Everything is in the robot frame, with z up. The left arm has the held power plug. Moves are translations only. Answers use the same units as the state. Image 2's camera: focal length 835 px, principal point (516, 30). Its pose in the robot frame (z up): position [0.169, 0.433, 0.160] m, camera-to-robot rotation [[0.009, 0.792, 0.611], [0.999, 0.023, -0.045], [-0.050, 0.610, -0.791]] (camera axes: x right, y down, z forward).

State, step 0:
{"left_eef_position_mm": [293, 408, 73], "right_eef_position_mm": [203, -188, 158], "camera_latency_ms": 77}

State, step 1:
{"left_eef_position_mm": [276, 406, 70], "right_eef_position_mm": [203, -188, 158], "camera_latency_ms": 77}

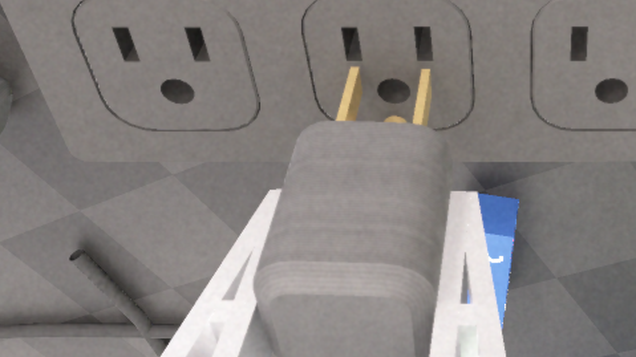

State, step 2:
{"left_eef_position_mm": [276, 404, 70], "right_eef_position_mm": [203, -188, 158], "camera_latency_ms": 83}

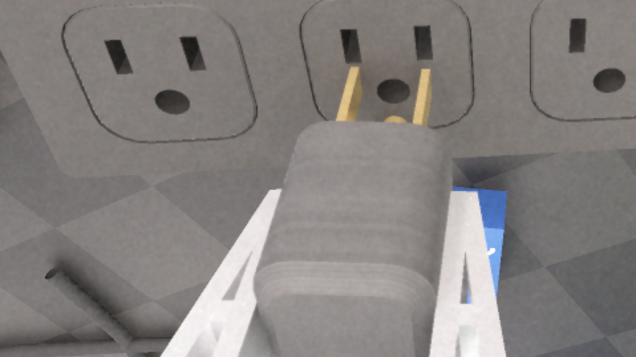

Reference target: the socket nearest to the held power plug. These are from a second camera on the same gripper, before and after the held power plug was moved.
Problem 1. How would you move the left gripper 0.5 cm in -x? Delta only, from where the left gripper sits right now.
[-5, 0, 0]
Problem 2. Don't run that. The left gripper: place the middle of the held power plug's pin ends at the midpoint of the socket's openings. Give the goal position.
[268, 404, 69]
